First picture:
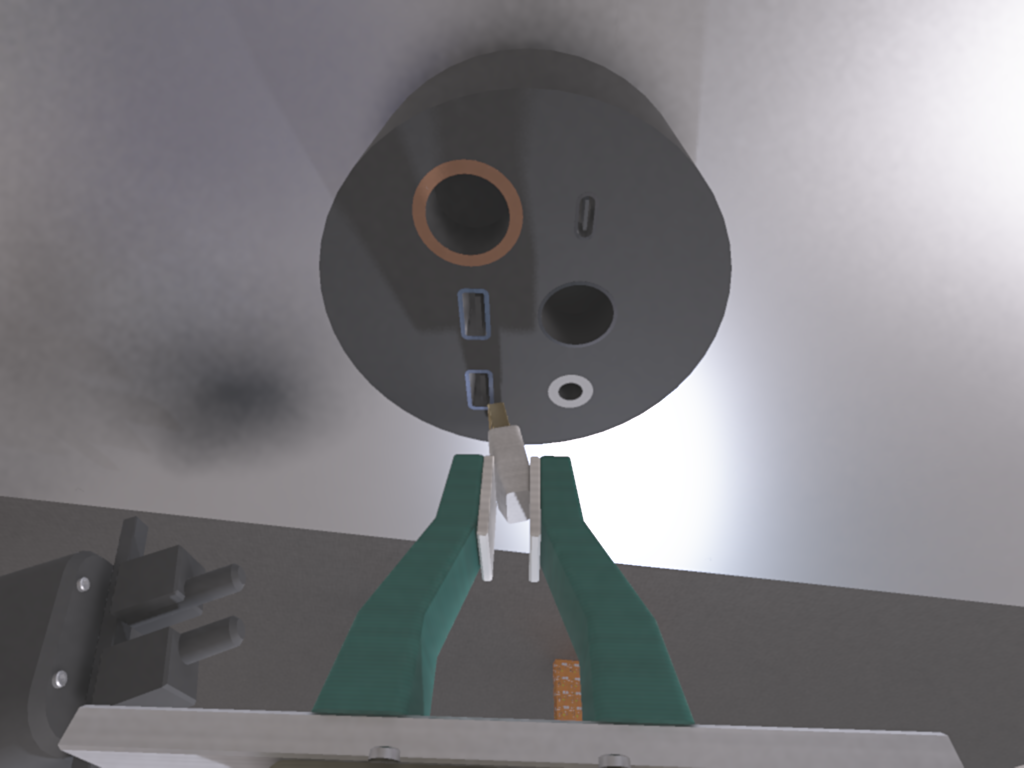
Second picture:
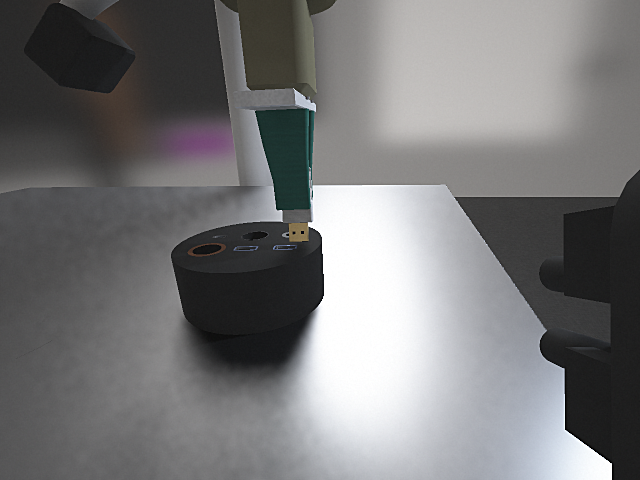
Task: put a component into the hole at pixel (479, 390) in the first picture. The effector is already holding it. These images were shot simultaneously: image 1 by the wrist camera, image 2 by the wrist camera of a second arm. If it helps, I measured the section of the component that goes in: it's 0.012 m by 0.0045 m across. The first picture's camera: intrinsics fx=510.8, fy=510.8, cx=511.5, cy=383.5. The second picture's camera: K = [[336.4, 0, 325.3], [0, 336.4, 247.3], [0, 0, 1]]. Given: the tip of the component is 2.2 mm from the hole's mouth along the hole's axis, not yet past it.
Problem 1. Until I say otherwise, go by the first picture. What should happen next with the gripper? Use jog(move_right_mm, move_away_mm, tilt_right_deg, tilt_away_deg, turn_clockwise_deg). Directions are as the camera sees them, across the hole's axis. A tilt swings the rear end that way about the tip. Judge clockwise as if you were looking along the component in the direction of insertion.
jog(-5.3, -8.0, -13, 1, 0)
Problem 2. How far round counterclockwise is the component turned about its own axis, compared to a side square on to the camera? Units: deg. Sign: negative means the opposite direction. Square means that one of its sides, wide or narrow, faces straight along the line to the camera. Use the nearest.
-7
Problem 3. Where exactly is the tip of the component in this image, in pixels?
[496, 417]
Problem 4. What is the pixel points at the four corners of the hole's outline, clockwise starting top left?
[469, 372], [488, 372], [490, 406], [471, 406]
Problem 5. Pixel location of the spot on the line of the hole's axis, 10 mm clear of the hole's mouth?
[476, 416]
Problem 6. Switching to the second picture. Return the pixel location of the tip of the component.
[299, 241]
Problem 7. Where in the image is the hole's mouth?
[285, 247]
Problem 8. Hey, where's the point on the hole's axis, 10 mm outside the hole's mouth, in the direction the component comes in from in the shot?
[283, 232]
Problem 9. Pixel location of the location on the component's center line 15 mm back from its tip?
[298, 217]
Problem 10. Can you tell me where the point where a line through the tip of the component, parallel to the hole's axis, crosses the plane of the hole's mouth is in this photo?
[299, 244]
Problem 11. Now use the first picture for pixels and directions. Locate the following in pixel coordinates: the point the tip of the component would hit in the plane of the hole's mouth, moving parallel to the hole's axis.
[496, 412]
